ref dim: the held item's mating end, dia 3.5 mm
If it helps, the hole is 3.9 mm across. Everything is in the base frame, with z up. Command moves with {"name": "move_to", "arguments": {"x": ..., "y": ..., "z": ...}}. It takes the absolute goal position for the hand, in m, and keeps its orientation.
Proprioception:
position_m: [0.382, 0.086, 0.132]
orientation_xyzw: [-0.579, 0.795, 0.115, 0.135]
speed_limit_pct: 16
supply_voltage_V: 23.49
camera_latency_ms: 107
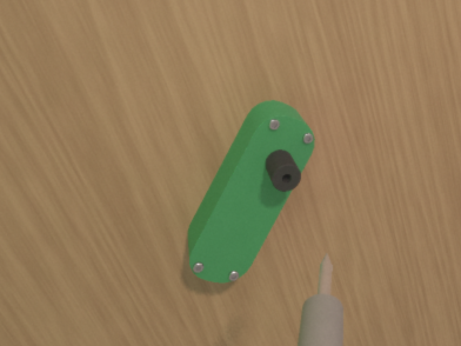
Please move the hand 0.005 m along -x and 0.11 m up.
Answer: {"name": "move_to", "arguments": {"x": 0.377, "y": 0.086, "z": 0.242}}
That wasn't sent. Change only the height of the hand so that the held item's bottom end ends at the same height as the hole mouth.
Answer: {"name": "move_to", "arguments": {"x": 0.382, "y": 0.086, "z": 0.082}}
